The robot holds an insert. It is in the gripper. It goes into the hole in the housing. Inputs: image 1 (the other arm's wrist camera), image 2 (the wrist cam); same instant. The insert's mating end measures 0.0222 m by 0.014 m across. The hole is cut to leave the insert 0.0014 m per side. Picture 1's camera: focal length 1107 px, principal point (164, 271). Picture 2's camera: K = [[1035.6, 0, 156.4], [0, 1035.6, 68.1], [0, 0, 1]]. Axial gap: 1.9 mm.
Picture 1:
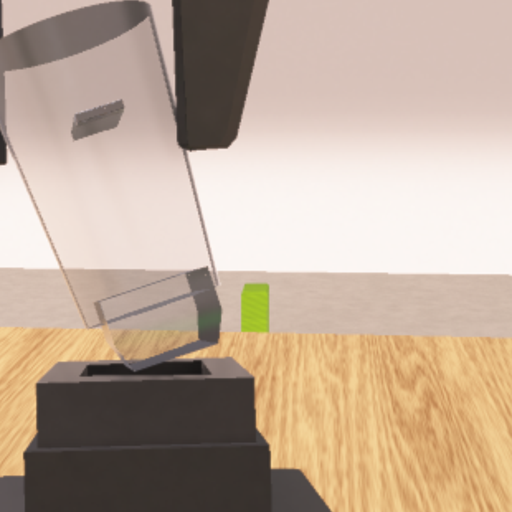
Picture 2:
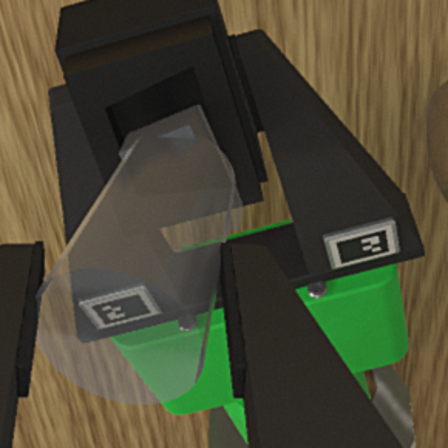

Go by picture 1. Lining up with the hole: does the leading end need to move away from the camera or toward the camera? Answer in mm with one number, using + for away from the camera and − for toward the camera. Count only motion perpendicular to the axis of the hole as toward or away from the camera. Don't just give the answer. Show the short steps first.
Picture 1: leading end at (169, 355), hole at (145, 368)
Picture 2: leading end at (189, 152), hole at (167, 140)
Let g be the gap along the axis, d the offset away from picture 1's camera, and s the offset to the right in picture 1
s ≈ 3.3 mm
In picture 1 it looks 1.7 mm out along the axis: 1.0 g + 0.08 d = 1.7
In picture 2 it looks 2.2 mm out along the axis: 0.51 g - 0.84 d - 0.18 s = 2.2
Solving: g = 1.9 mm, d = -2.2 mm
So: 2.2
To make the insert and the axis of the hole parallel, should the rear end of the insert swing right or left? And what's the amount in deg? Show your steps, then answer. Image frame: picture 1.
Leading end at (169, 355)
30 mm back along its center line: (98, 143)
If it were straight, that would be at (163, 131)
The difference has a component of 65.7 px left
At about 7.45 px/mm, that's 65.7 / 7.45 = 8.8 mm
Its rear end leans asin(8.8 / 30) = 17° that way, so its leading end points right
So: right, 17 deg
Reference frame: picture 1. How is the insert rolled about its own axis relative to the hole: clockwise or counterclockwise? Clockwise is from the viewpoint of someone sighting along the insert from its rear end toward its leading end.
counterclockwise
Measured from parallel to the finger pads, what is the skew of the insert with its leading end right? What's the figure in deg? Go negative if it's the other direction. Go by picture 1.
15
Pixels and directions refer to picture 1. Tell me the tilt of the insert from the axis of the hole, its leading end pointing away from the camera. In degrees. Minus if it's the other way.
0
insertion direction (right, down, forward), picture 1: [0.02, 1.00, -0.01]
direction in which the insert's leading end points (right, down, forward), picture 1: [0.32, 0.95, 0.00]
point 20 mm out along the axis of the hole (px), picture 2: (171, 205)
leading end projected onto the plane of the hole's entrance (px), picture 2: (188, 146)
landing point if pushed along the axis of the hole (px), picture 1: (169, 369)
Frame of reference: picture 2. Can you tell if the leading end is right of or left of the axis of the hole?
right
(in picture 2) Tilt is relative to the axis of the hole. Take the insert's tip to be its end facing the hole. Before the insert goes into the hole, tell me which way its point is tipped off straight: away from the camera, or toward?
Toward
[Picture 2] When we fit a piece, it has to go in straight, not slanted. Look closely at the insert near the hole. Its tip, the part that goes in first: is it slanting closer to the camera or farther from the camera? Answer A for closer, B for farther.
A
